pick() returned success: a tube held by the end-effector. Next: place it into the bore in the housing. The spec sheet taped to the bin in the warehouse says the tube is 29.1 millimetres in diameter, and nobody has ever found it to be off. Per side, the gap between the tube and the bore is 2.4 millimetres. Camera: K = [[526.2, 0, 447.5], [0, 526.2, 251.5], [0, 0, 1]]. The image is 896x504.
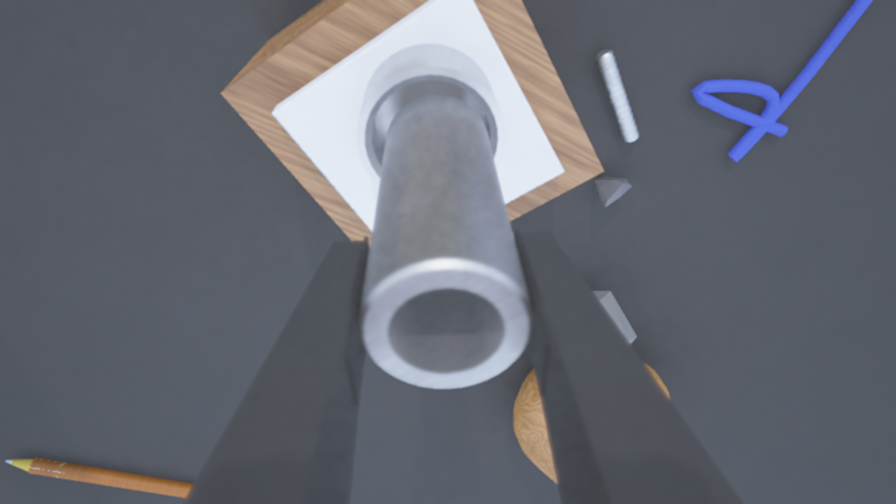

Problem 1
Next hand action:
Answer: It's lined up and straight, so guide it straight in.
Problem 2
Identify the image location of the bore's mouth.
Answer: (431, 142)
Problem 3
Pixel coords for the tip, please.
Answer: (437, 145)
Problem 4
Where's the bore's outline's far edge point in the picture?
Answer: (436, 194)
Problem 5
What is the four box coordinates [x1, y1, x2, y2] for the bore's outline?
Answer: [371, 82, 490, 194]
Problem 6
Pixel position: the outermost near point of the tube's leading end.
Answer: (433, 95)
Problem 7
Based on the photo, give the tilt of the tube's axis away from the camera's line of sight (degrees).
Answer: 23.9
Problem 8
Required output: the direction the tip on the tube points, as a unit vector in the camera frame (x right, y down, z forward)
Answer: [-0.04, -0.58, 0.82]
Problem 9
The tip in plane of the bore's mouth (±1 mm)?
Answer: Yes
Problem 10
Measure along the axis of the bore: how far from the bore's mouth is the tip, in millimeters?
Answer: 0 mm
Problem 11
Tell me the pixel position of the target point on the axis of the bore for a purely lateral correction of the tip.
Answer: (431, 142)
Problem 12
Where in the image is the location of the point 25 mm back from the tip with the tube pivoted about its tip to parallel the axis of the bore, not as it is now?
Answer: (441, 187)
